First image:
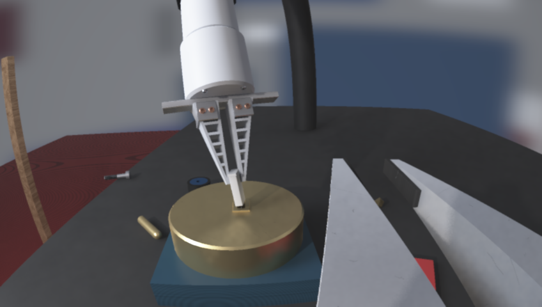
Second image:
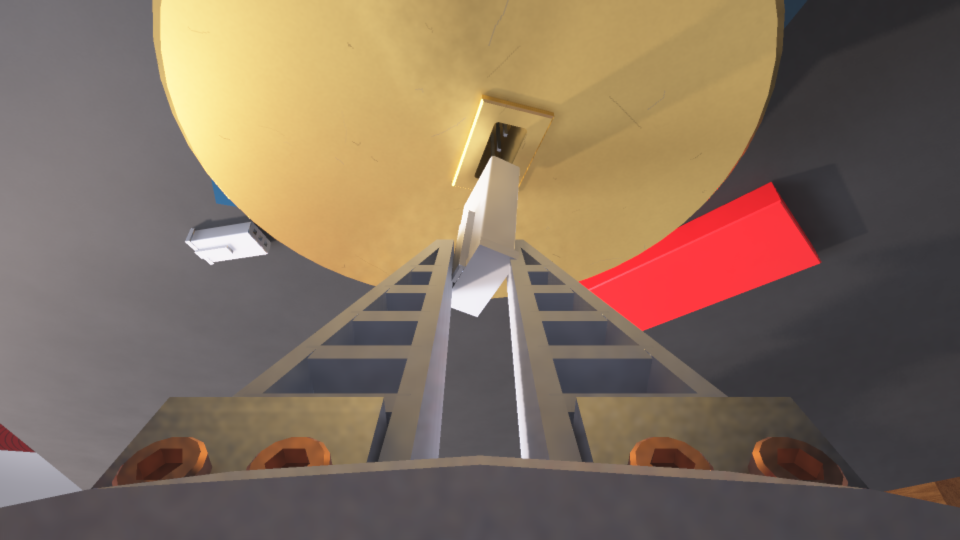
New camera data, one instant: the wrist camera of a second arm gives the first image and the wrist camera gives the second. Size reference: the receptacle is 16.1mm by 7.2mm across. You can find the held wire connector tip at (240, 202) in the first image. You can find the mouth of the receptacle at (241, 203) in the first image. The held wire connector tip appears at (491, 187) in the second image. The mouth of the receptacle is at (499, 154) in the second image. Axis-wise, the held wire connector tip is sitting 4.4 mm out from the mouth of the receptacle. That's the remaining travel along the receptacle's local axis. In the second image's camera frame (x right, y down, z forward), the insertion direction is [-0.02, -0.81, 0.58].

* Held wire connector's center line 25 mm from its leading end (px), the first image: (234, 176)
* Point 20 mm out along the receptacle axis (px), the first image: (239, 184)
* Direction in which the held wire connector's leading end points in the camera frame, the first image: [0.18, 0.97, 0.19]
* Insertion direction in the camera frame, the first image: [0.01, 0.95, 0.31]
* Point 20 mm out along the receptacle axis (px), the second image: (503, 224)
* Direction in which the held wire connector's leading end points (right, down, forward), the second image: [0.09, -0.70, 0.71]
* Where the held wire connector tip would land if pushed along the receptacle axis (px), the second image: (490, 174)
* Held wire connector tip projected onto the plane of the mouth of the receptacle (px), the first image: (240, 207)

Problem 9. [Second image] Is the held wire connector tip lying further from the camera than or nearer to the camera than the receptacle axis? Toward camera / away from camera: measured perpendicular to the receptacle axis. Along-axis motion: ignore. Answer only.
Further

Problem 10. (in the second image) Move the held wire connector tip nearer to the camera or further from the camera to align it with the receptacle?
Nearer

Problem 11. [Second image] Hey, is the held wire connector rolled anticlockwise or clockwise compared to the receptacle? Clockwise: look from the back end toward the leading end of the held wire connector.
Clockwise

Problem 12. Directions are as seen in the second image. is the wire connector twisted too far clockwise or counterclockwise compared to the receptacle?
clockwise

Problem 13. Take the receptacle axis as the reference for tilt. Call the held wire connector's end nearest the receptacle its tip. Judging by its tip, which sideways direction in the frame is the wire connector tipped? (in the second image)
Right

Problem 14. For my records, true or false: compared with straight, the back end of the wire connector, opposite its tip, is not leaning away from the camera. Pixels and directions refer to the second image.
True

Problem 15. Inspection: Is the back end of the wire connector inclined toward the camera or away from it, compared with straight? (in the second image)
The back end is inclined 10° toward the camera.

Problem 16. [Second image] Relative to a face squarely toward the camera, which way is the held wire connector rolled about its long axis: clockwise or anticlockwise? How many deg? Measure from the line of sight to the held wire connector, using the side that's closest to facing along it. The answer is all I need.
Clockwise, 19°

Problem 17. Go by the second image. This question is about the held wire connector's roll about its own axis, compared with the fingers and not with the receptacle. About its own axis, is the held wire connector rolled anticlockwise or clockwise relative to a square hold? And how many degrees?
Clockwise, 24°

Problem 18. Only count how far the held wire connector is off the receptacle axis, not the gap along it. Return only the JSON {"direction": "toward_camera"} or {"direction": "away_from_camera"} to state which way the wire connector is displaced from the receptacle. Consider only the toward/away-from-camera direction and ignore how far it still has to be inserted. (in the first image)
{"direction": "toward_camera"}

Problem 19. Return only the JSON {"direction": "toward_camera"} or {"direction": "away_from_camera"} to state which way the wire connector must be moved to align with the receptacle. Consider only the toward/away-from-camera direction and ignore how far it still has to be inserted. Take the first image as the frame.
{"direction": "away_from_camera"}
